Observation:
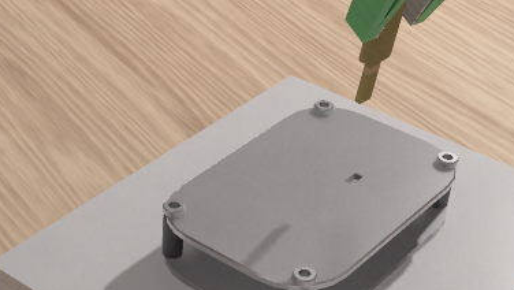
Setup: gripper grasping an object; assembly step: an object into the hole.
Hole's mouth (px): [354, 178]
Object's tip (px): [362, 100]
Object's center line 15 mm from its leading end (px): [378, 45]
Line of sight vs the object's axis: 57 degrees
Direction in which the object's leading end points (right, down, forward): [-0.10, 0.72, 0.68]
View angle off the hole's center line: 56 degrees

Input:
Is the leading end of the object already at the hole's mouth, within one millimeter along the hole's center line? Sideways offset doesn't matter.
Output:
No
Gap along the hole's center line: 19.0 mm
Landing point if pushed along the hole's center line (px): [351, 167]
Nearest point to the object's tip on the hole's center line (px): [365, 110]

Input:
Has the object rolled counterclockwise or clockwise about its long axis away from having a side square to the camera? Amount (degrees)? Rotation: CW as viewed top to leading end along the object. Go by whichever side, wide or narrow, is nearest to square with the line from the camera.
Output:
Hard to tell from this view: somewhere between 37 degrees clockwise and 3 degrees clockwise. A closer look or another angle would help.

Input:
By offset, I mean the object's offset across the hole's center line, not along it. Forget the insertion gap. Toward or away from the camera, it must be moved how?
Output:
Toward the camera

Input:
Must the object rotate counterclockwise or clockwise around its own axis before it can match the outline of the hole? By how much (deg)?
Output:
Can't tell exactly from this view: probably between 7 degrees clockwise and 27 degrees counterclockwise. A closer look or another angle would help.

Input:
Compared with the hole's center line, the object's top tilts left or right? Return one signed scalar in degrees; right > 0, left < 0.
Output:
6

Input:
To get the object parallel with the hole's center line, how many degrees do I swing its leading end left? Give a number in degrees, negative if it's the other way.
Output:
-6

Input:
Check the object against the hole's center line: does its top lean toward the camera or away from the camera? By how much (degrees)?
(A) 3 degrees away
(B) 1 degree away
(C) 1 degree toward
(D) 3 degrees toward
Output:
D
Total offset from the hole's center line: 4.9 mm
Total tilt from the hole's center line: 6 degrees
